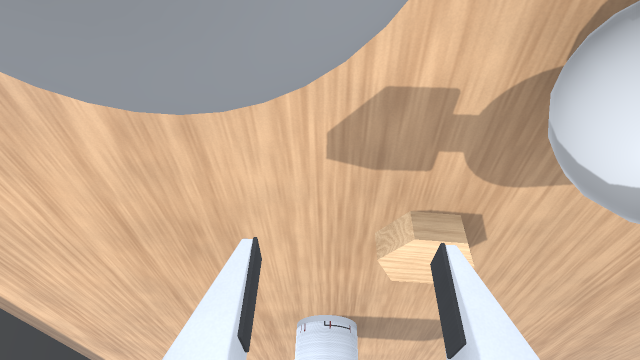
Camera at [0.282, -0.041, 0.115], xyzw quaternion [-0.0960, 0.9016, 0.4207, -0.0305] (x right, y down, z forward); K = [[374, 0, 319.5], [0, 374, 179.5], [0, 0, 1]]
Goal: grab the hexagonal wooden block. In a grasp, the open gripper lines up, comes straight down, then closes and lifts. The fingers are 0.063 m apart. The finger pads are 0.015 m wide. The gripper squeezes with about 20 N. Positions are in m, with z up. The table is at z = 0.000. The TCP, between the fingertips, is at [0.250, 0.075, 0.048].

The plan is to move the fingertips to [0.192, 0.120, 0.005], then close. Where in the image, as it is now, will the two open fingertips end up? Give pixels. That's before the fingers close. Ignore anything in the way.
[370, 233] and [486, 237]

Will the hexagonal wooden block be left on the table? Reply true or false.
false
